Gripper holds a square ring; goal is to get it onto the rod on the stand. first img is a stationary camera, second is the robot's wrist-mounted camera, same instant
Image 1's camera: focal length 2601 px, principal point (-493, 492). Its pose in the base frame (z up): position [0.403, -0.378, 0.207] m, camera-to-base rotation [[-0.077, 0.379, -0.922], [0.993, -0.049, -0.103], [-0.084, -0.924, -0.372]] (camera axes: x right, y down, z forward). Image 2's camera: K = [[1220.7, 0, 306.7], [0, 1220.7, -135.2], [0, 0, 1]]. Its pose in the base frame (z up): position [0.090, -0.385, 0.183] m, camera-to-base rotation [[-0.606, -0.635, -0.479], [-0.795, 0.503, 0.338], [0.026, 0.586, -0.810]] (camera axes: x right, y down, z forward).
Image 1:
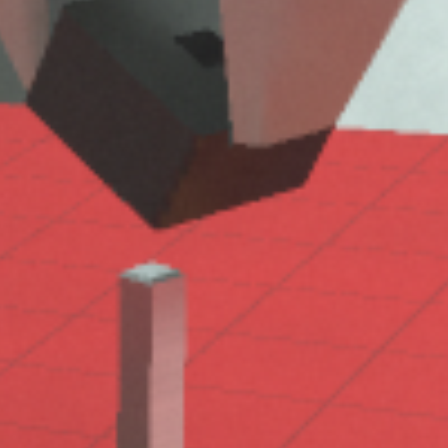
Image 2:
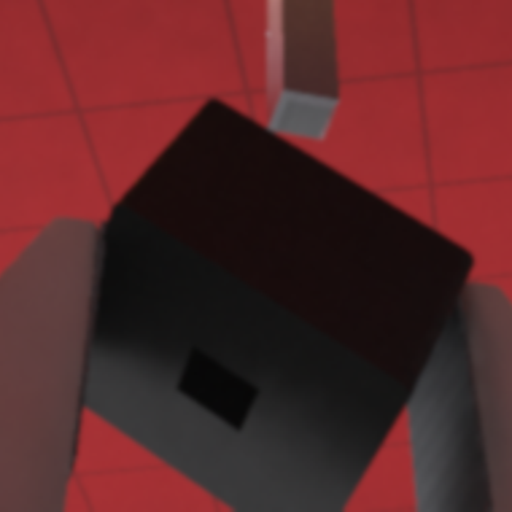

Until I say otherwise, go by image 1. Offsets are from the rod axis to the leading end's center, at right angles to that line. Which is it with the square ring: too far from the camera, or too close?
Too far from the camera, 0.7 mm.
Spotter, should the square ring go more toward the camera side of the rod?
Yes
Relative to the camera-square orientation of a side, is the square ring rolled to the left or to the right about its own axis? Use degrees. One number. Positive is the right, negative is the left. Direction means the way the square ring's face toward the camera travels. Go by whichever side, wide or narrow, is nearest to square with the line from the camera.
-35
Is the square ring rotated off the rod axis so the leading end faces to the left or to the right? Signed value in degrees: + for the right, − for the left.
-19
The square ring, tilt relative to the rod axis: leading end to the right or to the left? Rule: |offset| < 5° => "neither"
left
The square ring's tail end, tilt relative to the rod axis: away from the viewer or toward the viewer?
toward
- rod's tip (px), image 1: (151, 270)
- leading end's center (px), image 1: (163, 143)
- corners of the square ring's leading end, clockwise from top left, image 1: (19, 101), (173, 60), (308, 186), (154, 234)
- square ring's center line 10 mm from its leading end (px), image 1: (186, 93)
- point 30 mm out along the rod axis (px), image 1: (153, 86)
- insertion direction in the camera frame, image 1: [0.08, 0.92, 0.37]
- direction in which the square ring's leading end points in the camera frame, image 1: [-0.17, 0.68, 0.71]
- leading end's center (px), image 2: (298, 265)
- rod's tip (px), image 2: (303, 120)
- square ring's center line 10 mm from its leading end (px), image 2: (257, 327)
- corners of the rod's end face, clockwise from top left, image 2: (287, 100), (332, 108), (319, 139), (275, 131)
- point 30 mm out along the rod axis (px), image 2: (310, 331)
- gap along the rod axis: 20.6 mm
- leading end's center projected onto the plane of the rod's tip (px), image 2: (294, 127)
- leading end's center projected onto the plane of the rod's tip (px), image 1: (162, 268)
